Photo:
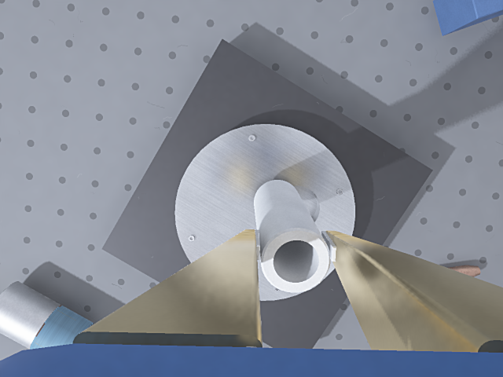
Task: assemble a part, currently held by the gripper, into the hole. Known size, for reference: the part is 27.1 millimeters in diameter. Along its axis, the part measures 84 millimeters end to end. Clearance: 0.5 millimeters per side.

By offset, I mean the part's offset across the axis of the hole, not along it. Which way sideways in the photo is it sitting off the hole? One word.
left
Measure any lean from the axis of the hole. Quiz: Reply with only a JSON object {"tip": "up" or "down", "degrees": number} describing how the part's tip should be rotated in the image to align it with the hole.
{"tip": "down", "degrees": 6}
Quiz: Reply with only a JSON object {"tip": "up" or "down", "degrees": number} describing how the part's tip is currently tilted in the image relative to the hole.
{"tip": "up", "degrees": 6}
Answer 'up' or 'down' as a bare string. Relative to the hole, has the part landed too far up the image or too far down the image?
up
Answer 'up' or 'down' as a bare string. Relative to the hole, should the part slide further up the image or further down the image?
down
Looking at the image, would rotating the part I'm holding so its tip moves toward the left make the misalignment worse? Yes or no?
Yes
